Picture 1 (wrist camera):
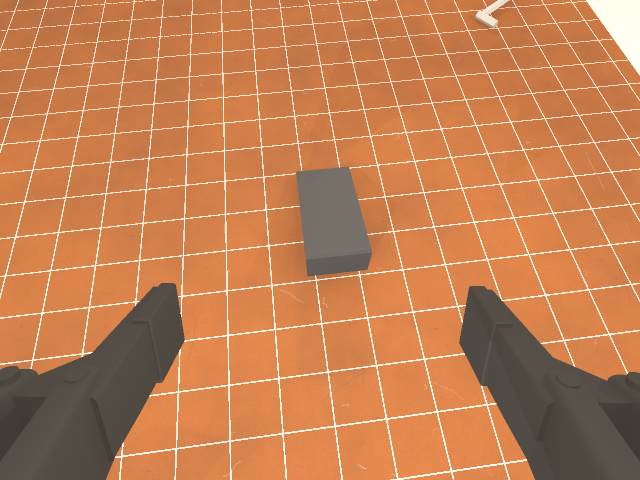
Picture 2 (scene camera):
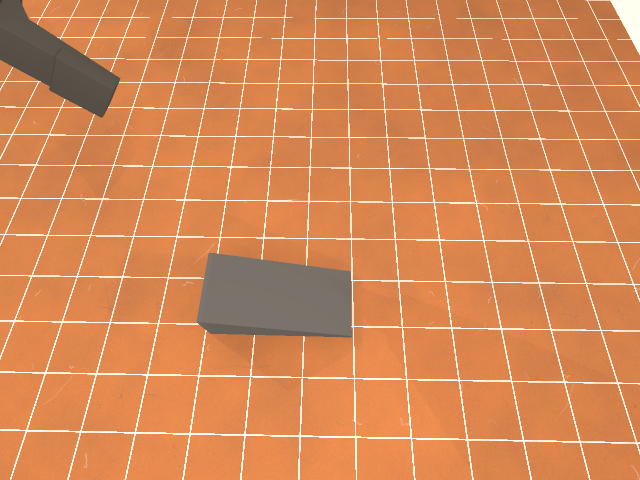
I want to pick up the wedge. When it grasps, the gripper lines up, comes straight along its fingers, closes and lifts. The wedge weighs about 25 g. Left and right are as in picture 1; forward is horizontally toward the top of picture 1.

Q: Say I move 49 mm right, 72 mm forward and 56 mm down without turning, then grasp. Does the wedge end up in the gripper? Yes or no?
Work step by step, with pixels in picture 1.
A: Open fingertips: [327, 212] and [497, 213]
Their height above the table: 12 mm
Way in: a finger hits the wedge at [325, 252].
Answer: No

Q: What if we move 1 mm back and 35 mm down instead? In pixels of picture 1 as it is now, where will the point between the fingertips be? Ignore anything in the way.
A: [321, 340]

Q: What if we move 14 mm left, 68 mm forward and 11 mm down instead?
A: [288, 165]

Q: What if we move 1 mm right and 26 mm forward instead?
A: [323, 242]
